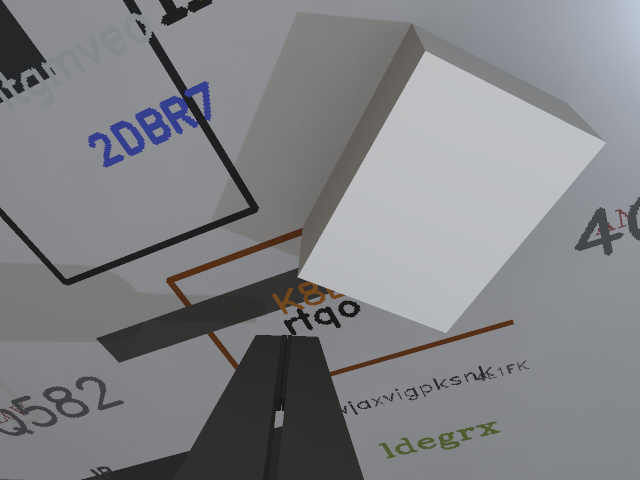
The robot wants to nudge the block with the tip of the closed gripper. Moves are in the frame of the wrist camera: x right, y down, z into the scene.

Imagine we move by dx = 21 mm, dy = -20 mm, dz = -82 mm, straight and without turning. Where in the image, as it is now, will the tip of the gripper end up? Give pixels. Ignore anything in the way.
[438, 296]

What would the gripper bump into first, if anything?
Nothing
